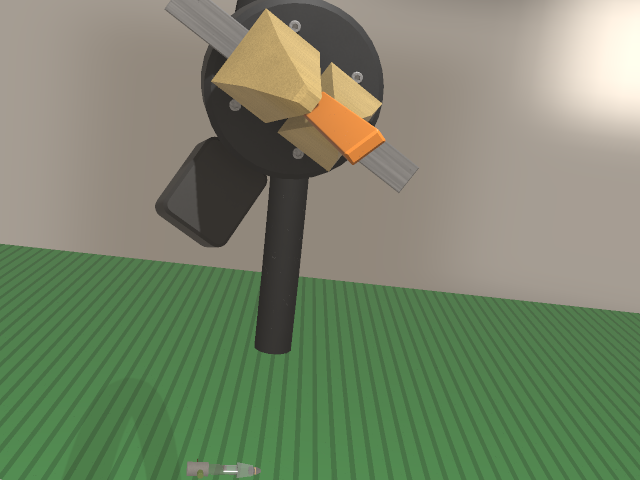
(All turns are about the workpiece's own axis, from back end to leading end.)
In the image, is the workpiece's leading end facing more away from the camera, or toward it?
Toward

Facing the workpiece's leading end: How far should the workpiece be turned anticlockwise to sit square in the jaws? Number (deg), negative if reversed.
16

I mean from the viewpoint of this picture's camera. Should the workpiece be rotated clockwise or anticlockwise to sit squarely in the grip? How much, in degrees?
Anticlockwise, 16 degrees

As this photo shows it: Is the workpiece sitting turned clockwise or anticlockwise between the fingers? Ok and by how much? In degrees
Clockwise, 16 degrees

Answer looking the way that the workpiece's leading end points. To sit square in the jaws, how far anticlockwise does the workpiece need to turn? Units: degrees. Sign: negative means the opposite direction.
-16
